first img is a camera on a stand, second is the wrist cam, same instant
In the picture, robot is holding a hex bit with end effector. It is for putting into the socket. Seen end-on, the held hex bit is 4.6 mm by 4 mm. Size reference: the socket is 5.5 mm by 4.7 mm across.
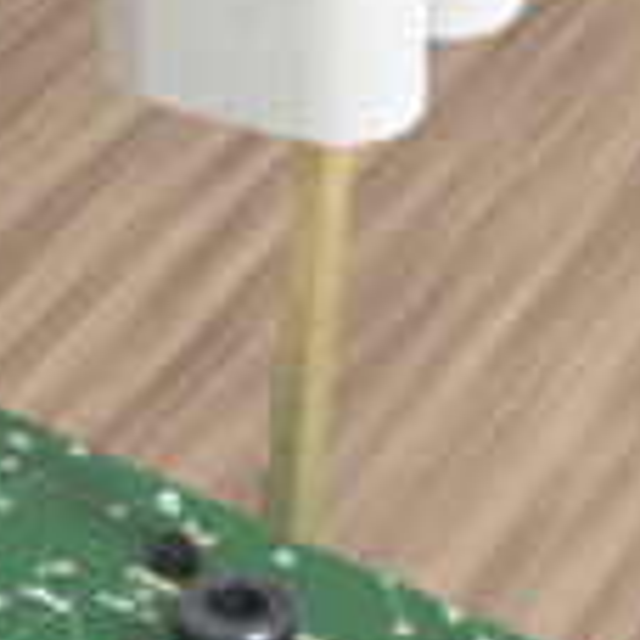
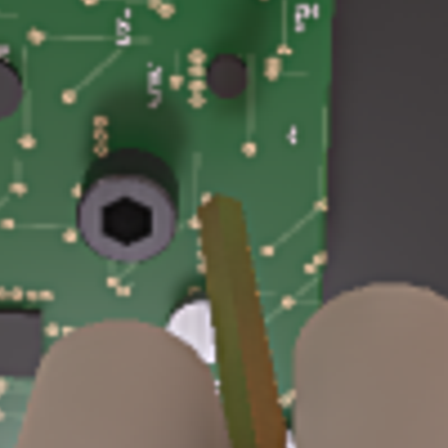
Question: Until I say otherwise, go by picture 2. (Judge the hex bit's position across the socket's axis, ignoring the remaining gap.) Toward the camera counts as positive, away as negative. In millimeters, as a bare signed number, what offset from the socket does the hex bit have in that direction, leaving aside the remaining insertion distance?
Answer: 2

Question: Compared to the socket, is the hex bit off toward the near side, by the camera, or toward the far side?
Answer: Toward the near side, 2 mm.

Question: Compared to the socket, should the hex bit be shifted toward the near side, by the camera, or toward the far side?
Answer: Toward the far side, 2 mm.

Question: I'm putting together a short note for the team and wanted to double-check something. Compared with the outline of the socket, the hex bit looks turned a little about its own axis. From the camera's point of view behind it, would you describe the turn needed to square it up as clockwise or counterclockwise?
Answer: Clockwise

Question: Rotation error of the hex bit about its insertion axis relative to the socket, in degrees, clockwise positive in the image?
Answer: -11

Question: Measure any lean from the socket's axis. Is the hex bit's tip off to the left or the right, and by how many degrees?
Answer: The left, 4°

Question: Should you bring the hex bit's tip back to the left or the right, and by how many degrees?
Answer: The right, 4°

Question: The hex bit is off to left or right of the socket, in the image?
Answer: Right
